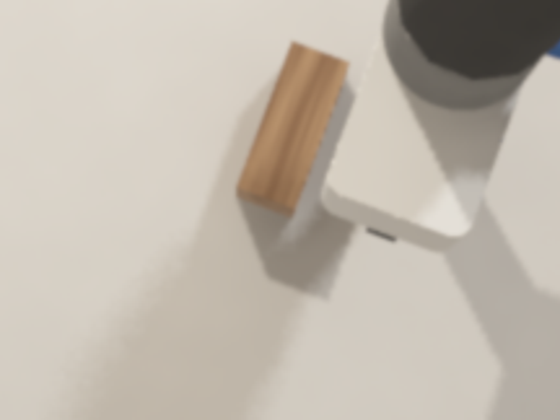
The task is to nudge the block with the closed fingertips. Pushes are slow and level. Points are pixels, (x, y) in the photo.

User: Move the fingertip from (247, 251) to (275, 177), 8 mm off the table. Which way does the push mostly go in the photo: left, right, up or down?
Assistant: up

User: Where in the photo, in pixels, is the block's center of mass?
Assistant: (292, 130)

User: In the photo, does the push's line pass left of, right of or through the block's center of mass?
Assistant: Through it

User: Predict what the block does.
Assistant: It slides along with almost no turn.
